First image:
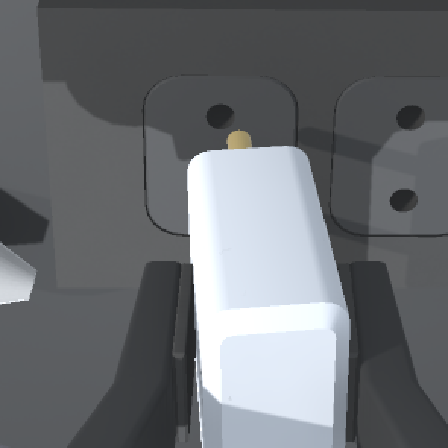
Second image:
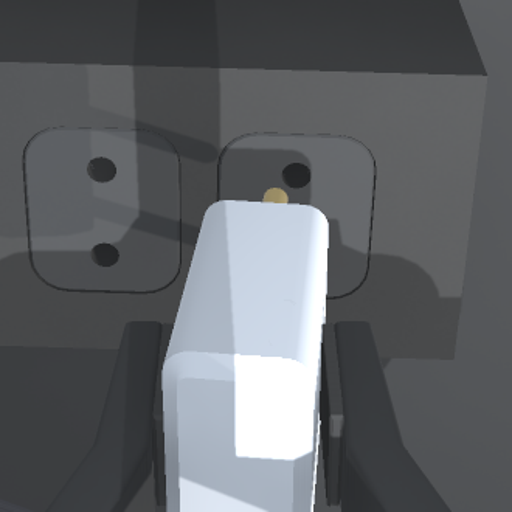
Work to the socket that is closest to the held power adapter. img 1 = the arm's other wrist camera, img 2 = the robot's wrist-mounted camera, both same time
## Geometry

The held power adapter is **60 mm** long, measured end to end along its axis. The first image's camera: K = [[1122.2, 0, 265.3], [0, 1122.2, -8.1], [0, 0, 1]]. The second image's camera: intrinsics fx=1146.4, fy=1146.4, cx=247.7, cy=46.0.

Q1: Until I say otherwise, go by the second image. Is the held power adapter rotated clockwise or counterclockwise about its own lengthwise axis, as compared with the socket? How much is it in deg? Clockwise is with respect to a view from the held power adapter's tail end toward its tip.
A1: 1 degree counterclockwise

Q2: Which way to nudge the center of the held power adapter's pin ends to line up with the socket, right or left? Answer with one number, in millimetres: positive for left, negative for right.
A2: -3.6

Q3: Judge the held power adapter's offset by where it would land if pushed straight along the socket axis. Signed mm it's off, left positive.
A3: 3.6 mm
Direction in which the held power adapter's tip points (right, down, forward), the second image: [0.11, -0.40, 0.91]
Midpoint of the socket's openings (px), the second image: (294, 219)
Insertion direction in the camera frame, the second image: [0.02, -0.41, 0.91]

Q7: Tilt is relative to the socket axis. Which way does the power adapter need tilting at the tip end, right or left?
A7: Left
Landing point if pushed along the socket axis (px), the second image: (275, 218)

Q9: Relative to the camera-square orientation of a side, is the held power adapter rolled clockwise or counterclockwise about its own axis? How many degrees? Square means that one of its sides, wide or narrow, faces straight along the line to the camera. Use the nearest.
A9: 7 degrees counterclockwise
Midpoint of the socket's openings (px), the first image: (220, 159)
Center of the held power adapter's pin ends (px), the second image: (275, 241)
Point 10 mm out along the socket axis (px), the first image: (219, 189)

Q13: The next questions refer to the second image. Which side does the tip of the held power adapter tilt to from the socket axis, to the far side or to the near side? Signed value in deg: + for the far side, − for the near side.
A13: 1
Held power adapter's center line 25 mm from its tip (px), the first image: (252, 268)
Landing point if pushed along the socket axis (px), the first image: (239, 159)
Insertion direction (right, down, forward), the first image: [-0.02, -0.42, 0.91]
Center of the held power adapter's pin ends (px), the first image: (239, 181)
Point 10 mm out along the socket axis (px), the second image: (295, 249)
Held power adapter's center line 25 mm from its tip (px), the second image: (261, 326)

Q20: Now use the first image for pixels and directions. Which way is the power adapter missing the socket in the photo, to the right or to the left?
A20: It's missing it to the right.

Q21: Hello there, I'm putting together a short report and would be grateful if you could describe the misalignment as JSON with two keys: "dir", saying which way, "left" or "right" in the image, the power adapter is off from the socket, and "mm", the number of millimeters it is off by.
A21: {"dir": "right", "mm": 3.6}
